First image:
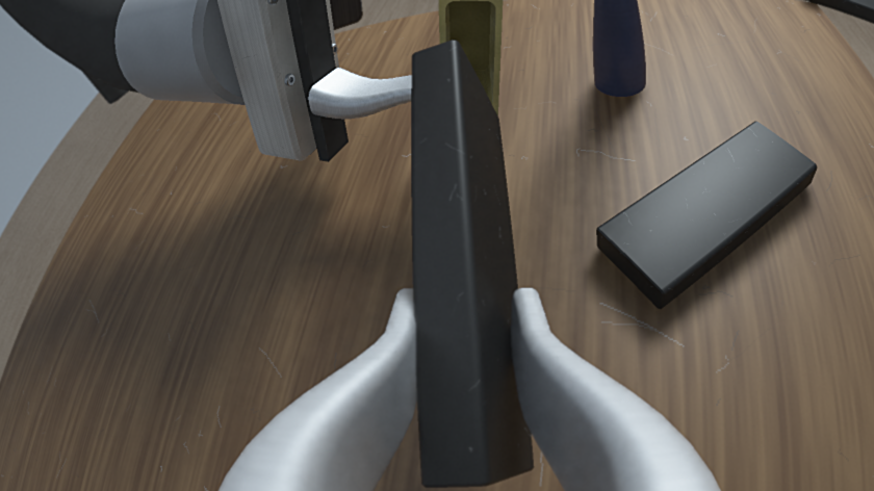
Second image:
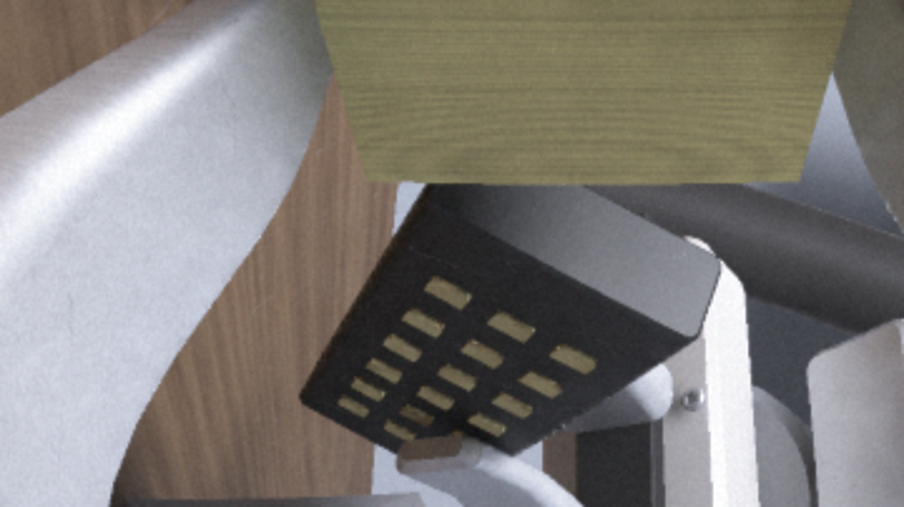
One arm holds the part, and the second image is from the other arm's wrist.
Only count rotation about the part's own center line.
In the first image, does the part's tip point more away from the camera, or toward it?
away
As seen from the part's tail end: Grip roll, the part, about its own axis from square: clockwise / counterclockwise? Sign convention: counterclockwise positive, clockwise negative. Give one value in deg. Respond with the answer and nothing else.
20
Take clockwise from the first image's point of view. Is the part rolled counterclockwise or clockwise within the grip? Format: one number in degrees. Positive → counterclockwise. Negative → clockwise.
20
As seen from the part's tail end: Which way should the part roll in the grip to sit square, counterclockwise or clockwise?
clockwise
